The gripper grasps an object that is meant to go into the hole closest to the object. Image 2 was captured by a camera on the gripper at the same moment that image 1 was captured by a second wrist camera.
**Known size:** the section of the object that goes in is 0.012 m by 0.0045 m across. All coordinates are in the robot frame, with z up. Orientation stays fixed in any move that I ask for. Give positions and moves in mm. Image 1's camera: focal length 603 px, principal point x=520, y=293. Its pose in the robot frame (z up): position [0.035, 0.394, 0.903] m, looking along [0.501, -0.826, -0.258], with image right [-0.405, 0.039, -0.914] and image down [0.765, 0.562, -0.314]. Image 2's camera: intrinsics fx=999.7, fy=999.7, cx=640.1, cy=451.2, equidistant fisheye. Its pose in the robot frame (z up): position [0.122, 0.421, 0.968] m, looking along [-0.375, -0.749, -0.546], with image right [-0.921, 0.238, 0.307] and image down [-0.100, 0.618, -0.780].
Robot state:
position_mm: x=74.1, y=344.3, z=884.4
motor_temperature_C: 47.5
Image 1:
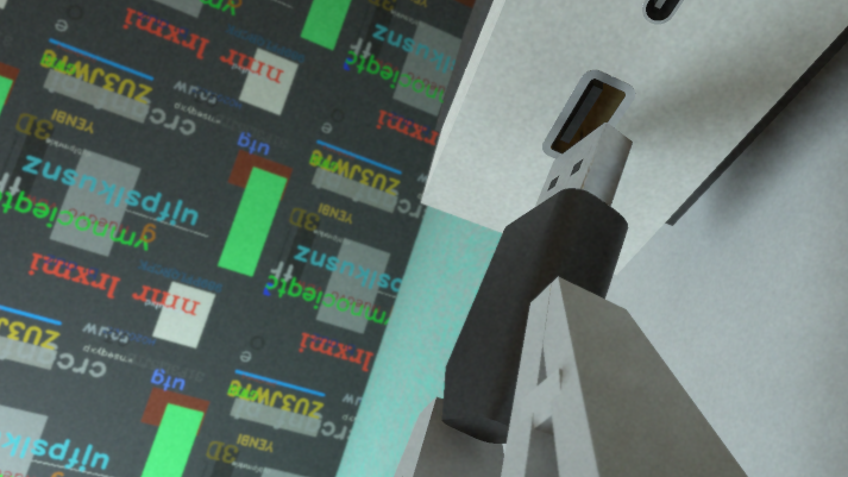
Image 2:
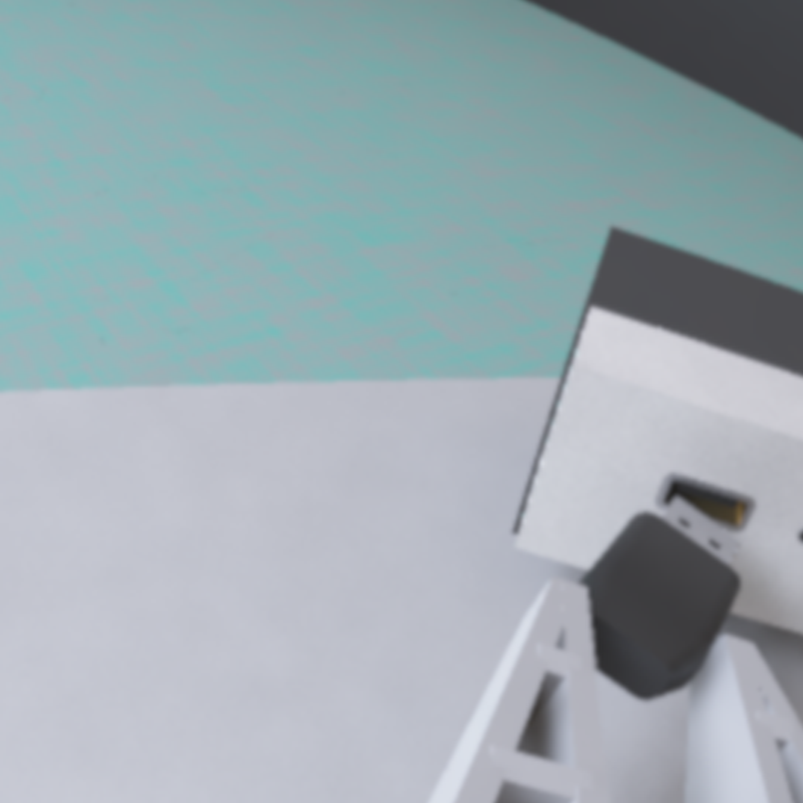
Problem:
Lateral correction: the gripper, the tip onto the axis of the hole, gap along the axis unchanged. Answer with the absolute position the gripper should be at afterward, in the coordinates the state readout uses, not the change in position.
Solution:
x=74.0, y=344.3, z=885.4
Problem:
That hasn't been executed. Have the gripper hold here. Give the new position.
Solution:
x=74.1, y=344.3, z=884.4
